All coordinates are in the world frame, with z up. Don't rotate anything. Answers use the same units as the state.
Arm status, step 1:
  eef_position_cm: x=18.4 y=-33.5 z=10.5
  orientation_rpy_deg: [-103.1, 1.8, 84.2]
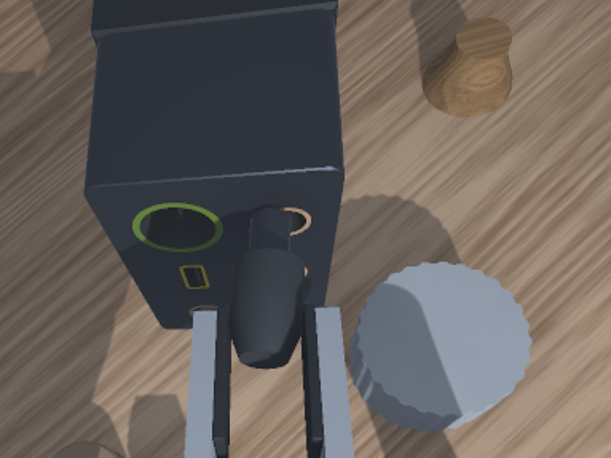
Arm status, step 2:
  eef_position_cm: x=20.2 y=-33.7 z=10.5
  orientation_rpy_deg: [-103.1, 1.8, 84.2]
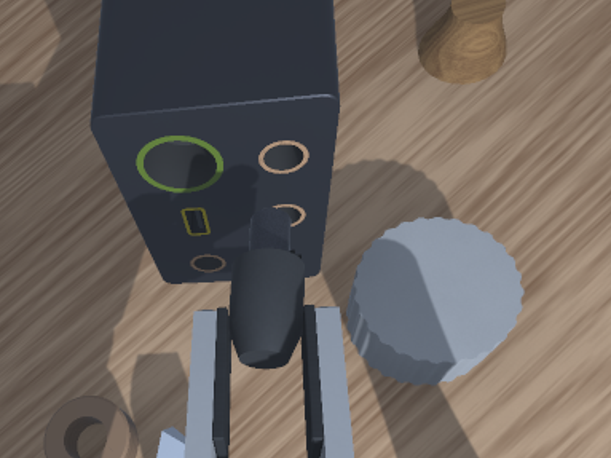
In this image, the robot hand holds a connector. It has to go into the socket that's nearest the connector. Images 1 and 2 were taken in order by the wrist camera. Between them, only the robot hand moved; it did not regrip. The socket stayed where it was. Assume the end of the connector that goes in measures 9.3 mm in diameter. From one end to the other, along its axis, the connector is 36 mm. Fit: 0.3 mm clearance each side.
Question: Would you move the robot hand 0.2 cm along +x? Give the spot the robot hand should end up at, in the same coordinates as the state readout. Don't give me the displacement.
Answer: x=20.4 y=-33.7 z=10.5
